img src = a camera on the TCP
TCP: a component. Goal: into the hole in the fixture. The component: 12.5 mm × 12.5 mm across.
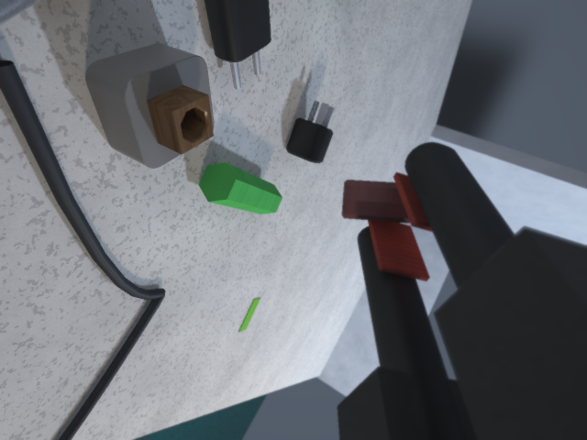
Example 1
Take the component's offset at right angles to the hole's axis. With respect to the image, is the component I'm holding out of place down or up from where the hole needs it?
down
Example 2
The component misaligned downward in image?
Yes
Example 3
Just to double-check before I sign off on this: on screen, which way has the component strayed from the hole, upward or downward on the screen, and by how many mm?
Downward, 3.3 mm
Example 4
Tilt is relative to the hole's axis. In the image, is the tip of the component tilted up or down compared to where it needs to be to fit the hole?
down
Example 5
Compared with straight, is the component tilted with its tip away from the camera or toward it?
It's tilted with its tip toward the camera.
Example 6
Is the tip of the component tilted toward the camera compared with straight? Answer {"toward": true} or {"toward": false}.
{"toward": true}
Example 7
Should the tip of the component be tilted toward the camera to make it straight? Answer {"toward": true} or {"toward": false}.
{"toward": false}
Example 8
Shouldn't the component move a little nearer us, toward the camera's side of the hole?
Yes
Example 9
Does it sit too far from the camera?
Yes.
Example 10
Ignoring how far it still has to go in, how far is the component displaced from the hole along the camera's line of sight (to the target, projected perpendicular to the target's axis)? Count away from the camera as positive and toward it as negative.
+1.4 mm
